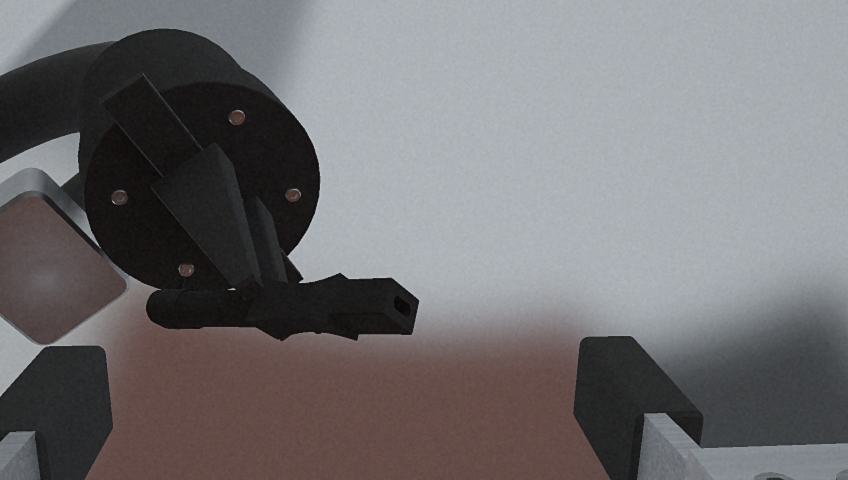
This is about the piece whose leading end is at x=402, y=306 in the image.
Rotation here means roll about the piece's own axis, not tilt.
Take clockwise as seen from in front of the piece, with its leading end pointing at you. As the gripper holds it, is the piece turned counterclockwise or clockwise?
counterclockwise
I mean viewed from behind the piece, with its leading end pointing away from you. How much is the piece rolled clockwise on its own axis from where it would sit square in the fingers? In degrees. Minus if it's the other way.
15.5
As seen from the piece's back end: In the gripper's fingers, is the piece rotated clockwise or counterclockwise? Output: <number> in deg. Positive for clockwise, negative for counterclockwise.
15.5
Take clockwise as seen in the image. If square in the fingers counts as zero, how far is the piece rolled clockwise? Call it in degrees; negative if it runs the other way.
-15.5
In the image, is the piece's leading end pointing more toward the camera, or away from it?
toward
